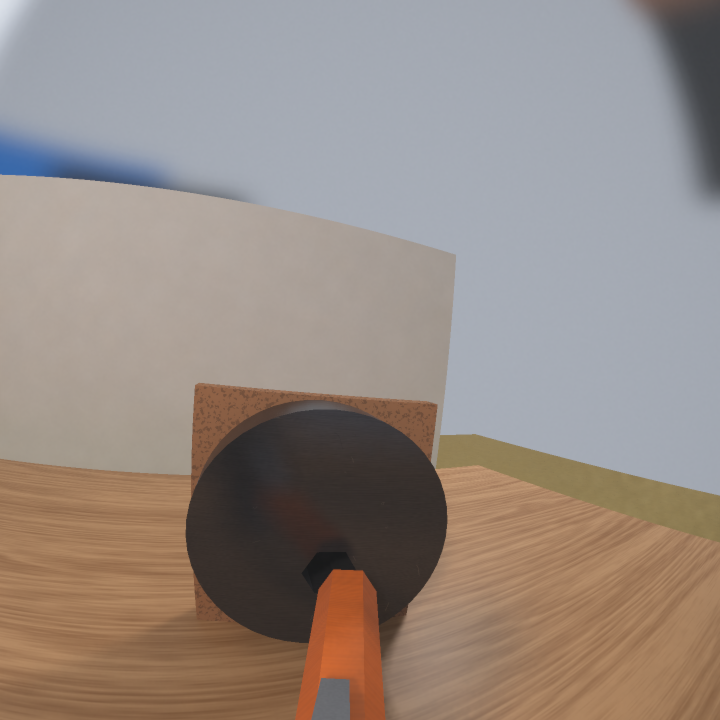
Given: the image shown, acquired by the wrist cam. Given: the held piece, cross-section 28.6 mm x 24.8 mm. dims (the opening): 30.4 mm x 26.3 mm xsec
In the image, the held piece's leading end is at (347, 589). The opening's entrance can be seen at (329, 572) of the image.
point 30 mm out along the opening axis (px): (342, 604)
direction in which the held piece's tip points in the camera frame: [0.00, 0.00, 1.00]
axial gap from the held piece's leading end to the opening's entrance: 17.0 mm
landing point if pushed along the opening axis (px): (340, 572)
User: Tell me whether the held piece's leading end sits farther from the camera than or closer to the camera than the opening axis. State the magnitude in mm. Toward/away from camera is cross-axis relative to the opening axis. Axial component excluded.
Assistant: farther, 2.3 mm
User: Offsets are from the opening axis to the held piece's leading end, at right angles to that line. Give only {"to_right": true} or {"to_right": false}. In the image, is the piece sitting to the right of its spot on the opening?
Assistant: {"to_right": true}
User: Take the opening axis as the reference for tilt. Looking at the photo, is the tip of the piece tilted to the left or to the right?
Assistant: To the right.
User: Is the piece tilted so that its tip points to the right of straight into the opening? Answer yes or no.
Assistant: yes
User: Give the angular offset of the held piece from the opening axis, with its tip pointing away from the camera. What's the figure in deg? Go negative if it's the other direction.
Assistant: 6
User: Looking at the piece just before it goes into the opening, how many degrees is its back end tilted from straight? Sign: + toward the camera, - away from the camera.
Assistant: +6°
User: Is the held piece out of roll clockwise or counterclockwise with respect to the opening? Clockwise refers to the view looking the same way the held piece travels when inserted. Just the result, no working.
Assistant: counterclockwise
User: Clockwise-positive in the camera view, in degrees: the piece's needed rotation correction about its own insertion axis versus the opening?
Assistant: 4°
